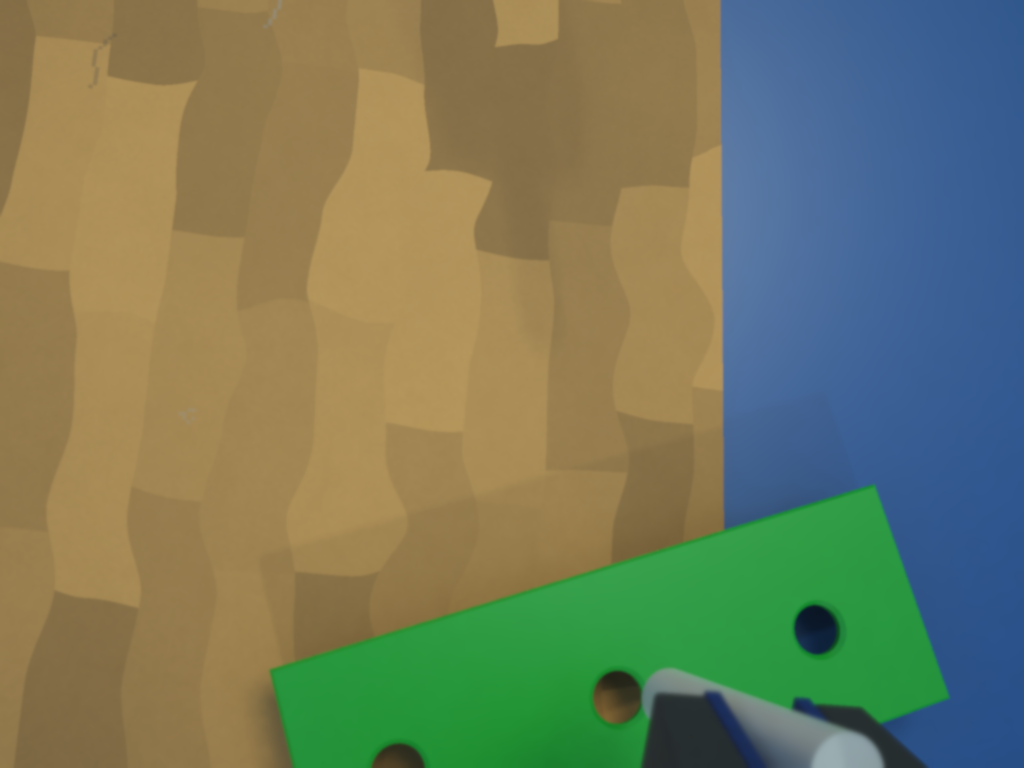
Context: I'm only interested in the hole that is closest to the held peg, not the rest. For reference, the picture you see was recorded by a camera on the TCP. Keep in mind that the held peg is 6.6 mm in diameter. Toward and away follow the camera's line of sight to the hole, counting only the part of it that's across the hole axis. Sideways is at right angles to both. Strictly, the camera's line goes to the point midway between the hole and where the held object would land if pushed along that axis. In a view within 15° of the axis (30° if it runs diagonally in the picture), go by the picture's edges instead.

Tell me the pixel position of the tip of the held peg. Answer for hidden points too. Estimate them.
x=668, y=697
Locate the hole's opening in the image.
x=619, y=697
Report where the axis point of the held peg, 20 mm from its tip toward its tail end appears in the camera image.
x=755, y=735
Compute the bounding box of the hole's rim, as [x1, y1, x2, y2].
[594, 670, 644, 724]
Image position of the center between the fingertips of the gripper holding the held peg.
x=747, y=733
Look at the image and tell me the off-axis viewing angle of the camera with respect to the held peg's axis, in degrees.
25°
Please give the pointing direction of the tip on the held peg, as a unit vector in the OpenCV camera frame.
[-0.25, 0.13, 0.96]
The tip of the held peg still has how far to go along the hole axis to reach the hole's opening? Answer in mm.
20.0 mm
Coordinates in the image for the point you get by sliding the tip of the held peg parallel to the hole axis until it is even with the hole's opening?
x=621, y=683
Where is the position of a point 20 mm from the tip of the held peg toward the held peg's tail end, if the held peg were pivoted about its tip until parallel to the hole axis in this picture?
x=737, y=719
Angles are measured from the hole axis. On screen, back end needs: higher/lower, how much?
Higher, 2°
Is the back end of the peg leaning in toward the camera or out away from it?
away
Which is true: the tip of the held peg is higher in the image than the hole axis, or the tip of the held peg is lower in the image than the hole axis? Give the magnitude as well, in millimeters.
higher, 1.8 mm
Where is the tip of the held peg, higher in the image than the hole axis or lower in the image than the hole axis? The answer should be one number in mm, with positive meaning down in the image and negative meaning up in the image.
-1.8
